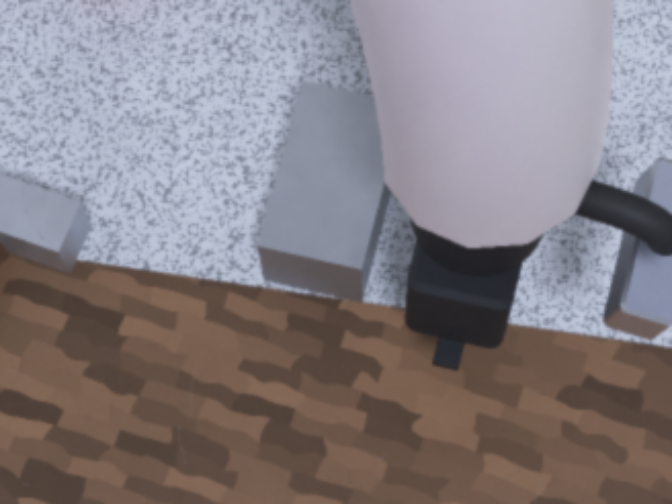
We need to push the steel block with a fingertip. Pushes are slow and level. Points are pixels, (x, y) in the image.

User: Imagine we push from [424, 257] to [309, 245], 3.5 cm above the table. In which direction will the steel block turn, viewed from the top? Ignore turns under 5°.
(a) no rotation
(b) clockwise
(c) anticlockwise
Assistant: b
